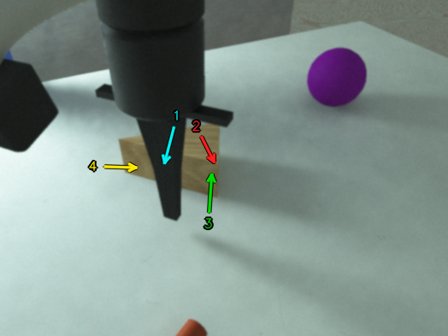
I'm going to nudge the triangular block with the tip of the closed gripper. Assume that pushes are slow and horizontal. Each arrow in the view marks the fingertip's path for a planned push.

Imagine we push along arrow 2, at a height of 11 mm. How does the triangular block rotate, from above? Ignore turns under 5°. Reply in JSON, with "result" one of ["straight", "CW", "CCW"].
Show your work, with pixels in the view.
The push goes from [201, 137] to [214, 161].
In the view, it goes mostly down.
The center of mass is at [186, 158]. Projected to the push's height, it's at [186, 166].
The push's line passes right of the center of mass.
Pushing down, right of the center of mass, turns it clockwise.
Answer: {"result": "CW"}
